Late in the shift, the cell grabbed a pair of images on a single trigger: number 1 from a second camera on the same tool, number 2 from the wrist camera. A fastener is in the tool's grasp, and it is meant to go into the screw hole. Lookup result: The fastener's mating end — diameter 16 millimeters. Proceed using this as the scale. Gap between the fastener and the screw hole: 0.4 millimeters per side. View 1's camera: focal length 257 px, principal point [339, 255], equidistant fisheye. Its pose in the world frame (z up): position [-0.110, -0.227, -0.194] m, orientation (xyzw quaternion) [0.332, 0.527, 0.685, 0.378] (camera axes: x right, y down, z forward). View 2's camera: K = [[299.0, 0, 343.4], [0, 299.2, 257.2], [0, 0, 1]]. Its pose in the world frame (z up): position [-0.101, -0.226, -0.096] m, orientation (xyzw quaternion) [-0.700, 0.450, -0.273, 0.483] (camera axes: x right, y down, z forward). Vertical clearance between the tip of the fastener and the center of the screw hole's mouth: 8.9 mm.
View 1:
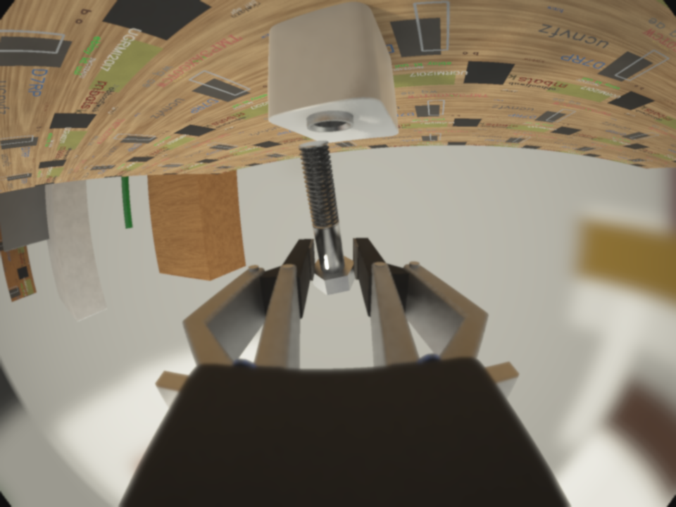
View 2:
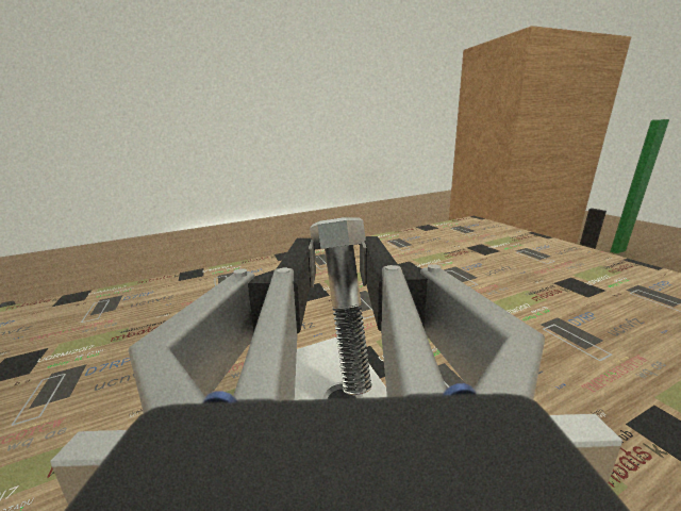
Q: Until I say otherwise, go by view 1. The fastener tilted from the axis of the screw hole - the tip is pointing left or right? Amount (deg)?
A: left, 4.7 degrees

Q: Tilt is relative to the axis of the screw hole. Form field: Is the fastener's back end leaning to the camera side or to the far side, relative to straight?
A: The back end leans 21.1° to the far side.

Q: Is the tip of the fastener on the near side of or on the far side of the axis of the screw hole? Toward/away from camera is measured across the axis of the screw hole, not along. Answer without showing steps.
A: near side
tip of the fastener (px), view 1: [313, 143]
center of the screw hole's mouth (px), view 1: [330, 126]
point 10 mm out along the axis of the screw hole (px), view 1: [331, 145]
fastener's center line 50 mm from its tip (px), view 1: [326, 229]
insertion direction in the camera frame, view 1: [-0.06, -0.97, -0.22]
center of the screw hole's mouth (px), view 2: [341, 398]
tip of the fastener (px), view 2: [357, 388]
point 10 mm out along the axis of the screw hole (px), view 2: [340, 384]
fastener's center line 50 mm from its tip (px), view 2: [345, 296]
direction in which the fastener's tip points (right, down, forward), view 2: [0.13, 0.99, 0.02]
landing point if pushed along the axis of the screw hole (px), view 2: [358, 400]
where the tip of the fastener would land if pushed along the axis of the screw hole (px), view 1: [312, 126]
